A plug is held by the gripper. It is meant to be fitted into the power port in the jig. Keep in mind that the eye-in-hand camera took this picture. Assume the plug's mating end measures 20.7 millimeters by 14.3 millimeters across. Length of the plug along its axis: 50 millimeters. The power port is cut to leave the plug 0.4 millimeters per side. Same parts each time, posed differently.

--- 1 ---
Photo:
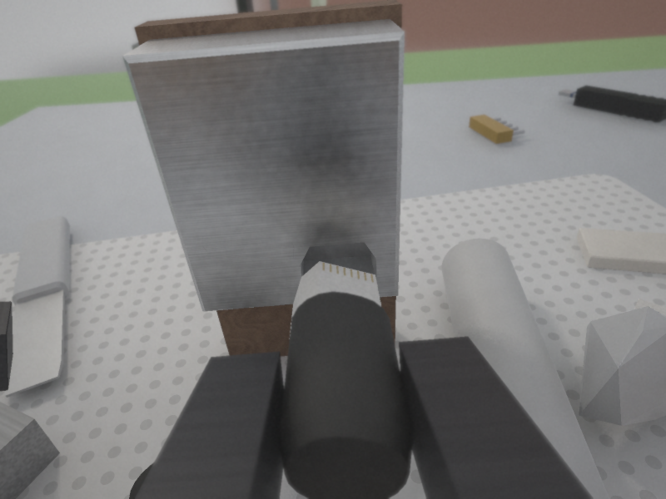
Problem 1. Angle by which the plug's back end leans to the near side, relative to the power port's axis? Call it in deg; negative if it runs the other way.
5
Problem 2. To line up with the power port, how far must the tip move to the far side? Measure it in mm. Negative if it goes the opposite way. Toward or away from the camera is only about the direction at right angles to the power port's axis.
2
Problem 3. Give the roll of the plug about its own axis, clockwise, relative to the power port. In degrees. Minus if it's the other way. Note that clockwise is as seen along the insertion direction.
20
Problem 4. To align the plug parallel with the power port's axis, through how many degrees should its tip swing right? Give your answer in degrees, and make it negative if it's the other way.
-2
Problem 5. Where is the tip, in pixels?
[339, 290]

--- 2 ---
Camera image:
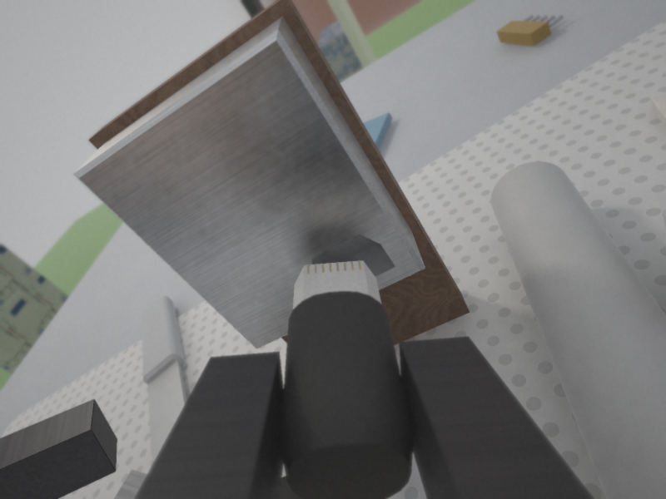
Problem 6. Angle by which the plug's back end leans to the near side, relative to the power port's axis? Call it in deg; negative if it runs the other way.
2
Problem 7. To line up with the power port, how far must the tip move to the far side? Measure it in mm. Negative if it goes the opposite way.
2
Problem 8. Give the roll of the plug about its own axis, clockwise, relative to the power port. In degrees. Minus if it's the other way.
27
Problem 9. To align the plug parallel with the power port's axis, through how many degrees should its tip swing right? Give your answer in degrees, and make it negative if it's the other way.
0
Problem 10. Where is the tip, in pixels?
[335, 285]

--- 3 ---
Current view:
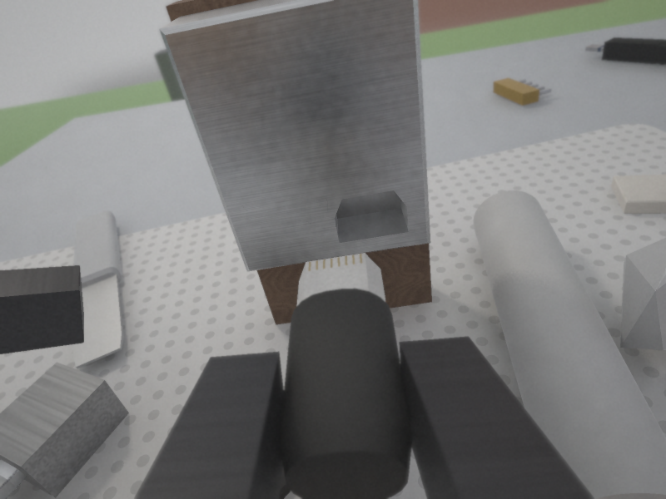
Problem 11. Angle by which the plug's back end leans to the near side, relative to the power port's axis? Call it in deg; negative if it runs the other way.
-1
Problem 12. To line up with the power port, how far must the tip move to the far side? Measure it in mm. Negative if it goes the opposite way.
-1
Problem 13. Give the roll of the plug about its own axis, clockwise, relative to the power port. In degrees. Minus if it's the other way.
-1
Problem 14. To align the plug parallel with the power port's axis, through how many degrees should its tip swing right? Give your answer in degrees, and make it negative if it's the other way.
-2
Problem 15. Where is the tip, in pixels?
[340, 279]

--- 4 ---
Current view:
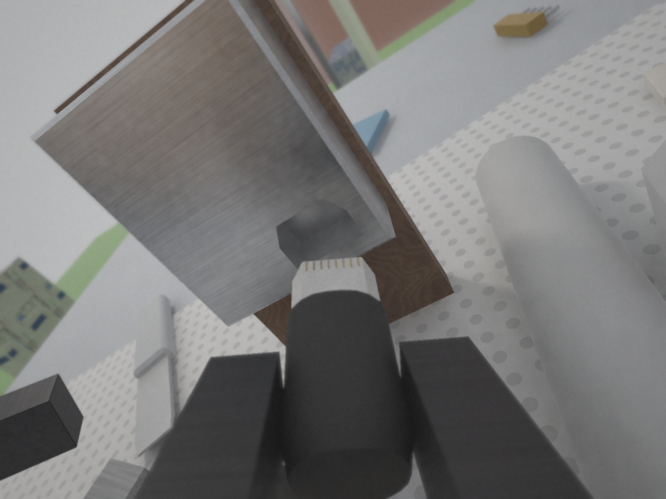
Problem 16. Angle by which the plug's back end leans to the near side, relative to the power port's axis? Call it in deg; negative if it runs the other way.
-2
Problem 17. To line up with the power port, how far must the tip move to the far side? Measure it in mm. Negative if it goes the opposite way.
-7
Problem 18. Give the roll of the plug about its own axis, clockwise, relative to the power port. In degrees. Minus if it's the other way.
29
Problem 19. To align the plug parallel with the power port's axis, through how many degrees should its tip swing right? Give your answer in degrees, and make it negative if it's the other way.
1
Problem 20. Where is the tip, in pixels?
[333, 281]

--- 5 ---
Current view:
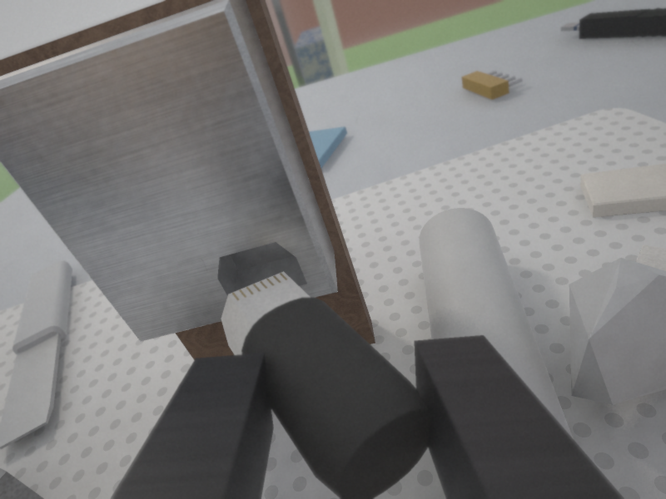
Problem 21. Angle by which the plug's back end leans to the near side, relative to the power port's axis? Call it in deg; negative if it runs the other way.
13
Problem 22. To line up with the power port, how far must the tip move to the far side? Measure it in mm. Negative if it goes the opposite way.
-4
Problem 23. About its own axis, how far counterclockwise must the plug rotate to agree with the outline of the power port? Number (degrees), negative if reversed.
12
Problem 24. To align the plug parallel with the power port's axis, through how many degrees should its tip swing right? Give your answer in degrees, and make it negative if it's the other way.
28
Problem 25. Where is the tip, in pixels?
[261, 305]

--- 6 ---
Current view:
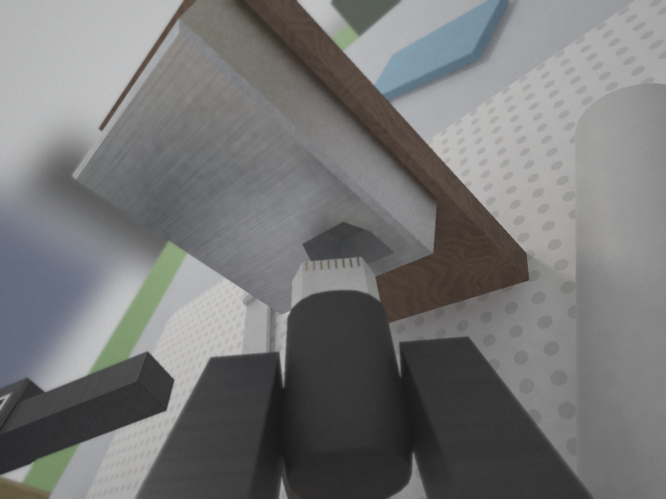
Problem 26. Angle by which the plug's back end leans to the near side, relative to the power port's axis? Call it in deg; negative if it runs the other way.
18
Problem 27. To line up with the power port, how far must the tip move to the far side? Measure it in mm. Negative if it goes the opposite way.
-5
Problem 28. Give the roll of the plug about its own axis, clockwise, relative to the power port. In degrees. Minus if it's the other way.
40
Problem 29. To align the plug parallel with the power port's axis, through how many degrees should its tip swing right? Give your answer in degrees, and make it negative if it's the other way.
12
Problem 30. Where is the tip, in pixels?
[333, 281]

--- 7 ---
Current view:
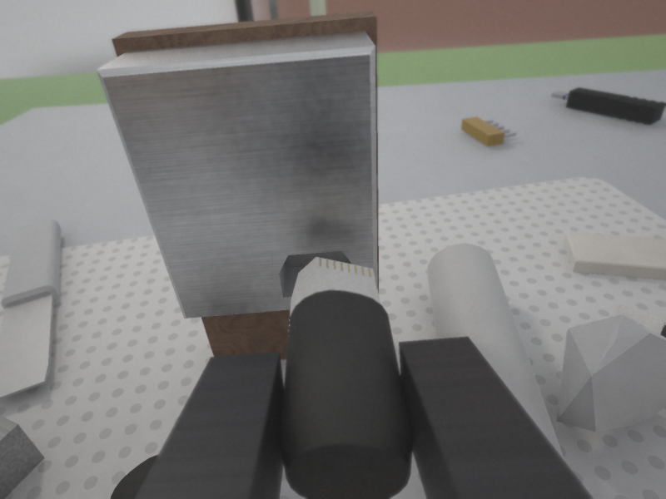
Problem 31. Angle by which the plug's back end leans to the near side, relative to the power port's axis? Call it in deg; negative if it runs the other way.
2
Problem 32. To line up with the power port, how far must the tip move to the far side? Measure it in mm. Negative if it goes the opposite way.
6
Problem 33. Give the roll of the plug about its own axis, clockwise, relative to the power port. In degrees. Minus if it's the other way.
19
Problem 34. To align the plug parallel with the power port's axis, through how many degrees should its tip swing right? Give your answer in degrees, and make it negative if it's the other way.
-1
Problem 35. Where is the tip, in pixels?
[337, 284]
